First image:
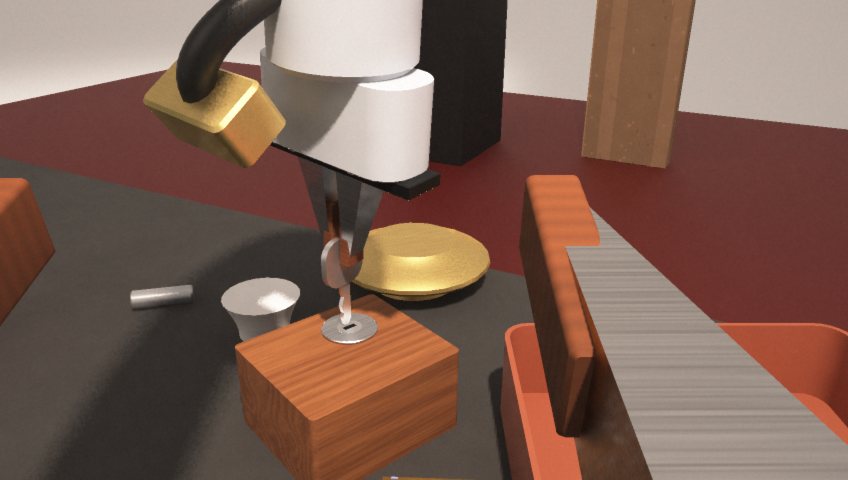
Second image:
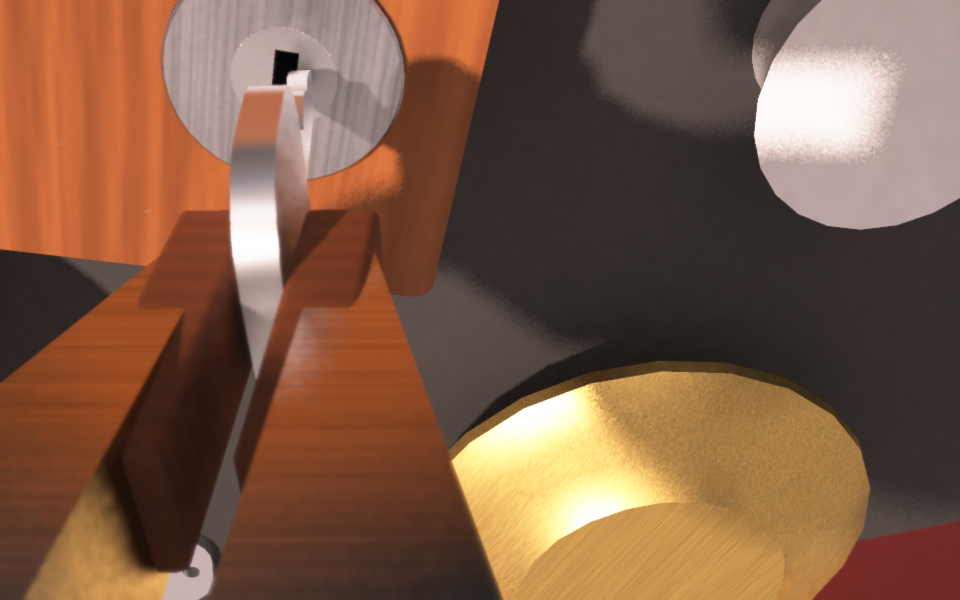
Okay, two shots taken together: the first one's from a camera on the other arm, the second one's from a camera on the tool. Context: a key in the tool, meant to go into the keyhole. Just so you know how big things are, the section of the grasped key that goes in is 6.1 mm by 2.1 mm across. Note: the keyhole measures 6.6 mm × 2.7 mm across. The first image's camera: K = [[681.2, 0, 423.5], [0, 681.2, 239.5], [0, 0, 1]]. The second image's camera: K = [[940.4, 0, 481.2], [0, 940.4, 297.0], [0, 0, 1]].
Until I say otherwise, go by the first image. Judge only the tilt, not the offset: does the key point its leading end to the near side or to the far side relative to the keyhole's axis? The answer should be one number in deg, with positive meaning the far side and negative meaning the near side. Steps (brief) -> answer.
If it were straight, the key would be seen about 59° from end-on
It's seen about 59° from end-on
Its tail end leans 59 - 59 = 0°
So: 0
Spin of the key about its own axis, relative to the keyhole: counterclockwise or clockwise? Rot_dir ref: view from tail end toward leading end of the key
counterclockwise
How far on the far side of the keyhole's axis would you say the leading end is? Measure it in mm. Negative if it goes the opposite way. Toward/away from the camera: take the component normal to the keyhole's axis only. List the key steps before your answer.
The first image: leading end at (345, 323), keyhole at (349, 326)
The second image: leading end at (302, 78), keyhole at (284, 78)
Let g be the gap along the axis, d the offset away from the first image's camera, and s the offset to the right in the first image
s ≈ -1.8 mm
In the first image it looks 1.6 mm out along the axis: 0.85 g + 0.52 d = 1.6
In the second image it looks 1.9 mm across the axis (right is positive): 0.88 d - 0.48 s = 1.9
Solving: g = 1.2 mm, d = 1.2 mm
So: 1.2
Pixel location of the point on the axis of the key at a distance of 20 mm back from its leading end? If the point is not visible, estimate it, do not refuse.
(343, 287)
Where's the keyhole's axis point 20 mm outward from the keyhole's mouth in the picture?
(347, 290)
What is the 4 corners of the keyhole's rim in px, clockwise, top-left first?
(342, 327), (353, 323), (356, 325), (345, 330)
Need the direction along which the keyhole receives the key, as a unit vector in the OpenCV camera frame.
[0.00, 0.91, 0.41]
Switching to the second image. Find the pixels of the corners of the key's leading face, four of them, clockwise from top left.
(291, 70), (310, 70), (312, 85), (293, 85)
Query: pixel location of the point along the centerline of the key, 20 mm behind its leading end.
(291, 163)
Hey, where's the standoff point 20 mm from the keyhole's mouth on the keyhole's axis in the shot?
(270, 162)
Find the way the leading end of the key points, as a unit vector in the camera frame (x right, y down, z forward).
[-0.10, -0.60, 0.80]
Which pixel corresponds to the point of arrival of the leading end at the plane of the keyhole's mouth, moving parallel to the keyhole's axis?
(302, 73)
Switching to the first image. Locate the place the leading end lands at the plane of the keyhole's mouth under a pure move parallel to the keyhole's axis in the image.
(345, 325)
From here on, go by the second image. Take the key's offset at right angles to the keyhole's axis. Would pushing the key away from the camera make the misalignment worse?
No
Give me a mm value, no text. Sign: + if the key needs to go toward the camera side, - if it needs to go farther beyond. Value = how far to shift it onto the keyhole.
-1.0
